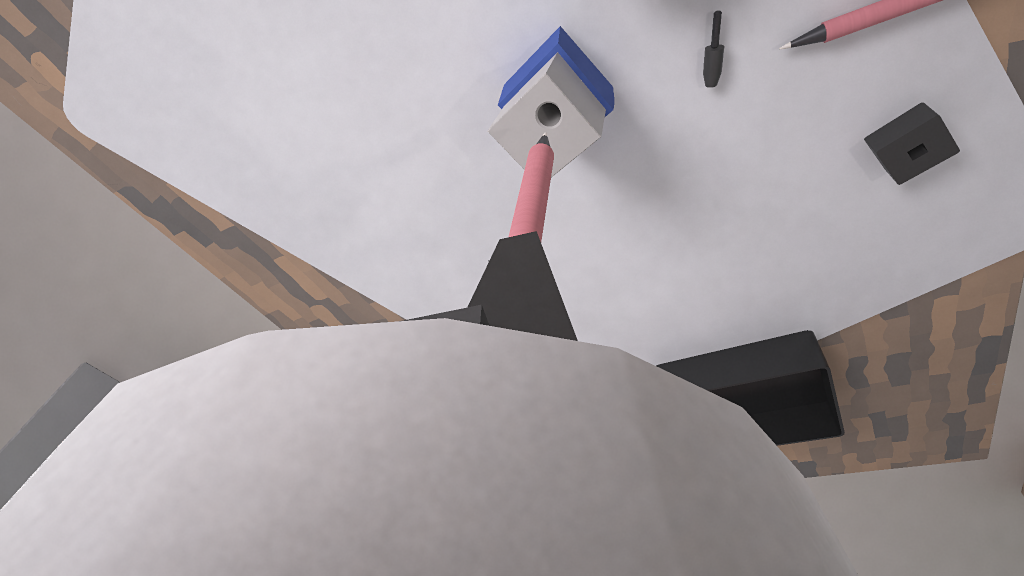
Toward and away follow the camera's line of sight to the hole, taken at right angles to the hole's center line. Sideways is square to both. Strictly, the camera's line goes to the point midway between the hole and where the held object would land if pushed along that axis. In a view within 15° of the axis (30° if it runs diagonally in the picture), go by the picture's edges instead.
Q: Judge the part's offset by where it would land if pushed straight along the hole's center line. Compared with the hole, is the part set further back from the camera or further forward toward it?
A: Further forward
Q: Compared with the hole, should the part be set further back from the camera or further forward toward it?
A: Further back
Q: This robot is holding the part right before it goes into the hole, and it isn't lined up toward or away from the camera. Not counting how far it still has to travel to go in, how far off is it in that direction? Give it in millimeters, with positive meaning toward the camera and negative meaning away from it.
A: +3 mm
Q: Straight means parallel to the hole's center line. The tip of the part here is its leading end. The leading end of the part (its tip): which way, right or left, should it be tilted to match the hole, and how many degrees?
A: Right, 5°
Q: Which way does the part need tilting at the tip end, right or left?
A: Right
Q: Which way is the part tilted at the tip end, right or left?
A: Left
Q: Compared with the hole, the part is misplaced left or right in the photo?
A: Right
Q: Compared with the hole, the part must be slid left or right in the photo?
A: Left
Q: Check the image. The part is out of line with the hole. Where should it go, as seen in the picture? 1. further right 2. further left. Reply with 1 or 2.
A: 2
